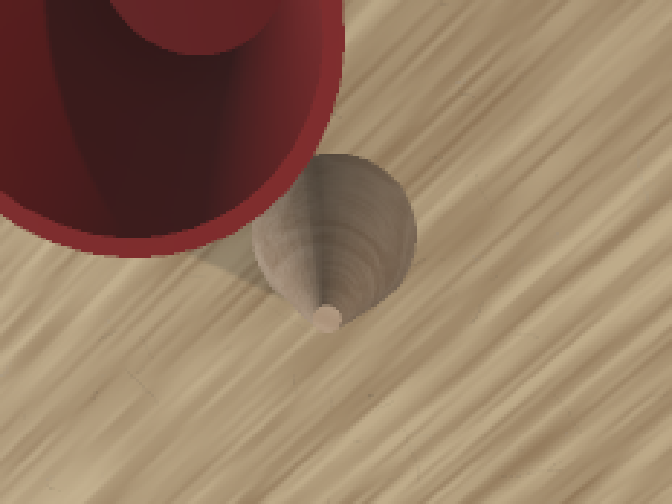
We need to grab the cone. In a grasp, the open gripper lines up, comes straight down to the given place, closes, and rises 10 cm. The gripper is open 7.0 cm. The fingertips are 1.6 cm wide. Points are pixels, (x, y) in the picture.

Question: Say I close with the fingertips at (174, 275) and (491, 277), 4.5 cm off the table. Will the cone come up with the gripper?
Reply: Yes
